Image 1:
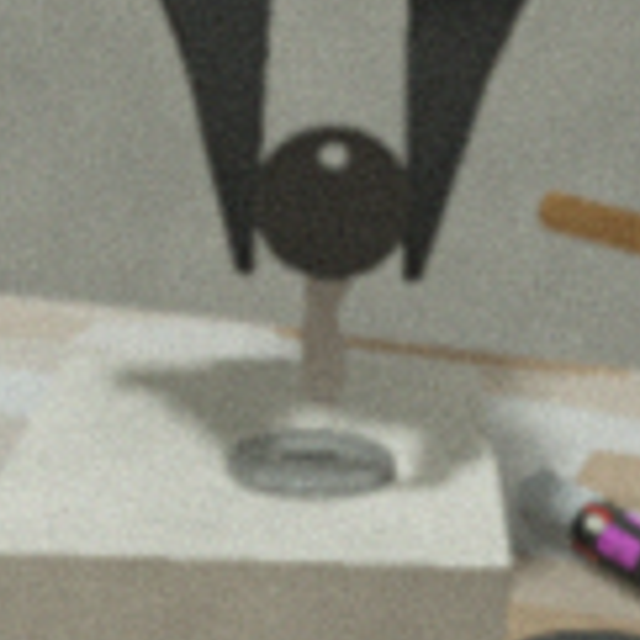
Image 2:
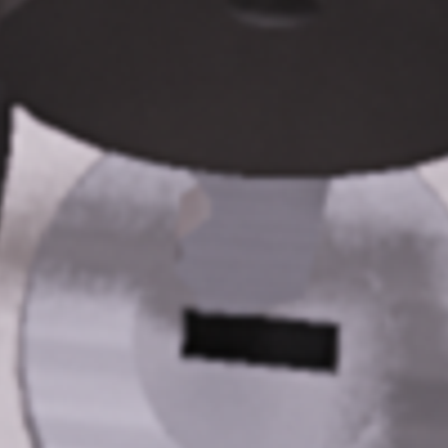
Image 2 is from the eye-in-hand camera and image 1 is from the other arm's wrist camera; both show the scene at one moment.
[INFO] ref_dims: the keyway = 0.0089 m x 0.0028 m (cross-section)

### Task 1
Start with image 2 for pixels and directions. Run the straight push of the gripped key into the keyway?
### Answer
No. Shift the gripped key 2.5 mm right. Then slide it straight in.
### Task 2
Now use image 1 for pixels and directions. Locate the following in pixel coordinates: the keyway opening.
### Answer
(310, 454)
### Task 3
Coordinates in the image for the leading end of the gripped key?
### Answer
(327, 407)
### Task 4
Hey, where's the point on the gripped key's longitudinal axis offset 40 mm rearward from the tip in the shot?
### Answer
(333, 154)
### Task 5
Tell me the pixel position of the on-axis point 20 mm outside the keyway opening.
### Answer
(313, 332)
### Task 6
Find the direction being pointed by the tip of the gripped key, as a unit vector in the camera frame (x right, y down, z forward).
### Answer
[-0.03, 0.93, 0.38]
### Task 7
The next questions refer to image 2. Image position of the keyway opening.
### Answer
(260, 340)
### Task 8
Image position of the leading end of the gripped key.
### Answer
(223, 290)
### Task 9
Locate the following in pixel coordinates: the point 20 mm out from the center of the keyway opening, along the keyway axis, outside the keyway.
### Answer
(285, 212)
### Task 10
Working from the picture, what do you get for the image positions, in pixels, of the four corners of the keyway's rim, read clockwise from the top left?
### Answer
(182, 306), (340, 322), (339, 376), (179, 359)
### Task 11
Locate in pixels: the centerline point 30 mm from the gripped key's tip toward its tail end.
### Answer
(258, 65)
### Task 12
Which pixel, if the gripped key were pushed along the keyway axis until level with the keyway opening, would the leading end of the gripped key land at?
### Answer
(215, 337)
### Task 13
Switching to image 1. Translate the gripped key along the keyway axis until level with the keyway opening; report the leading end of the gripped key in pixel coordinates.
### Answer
(326, 455)
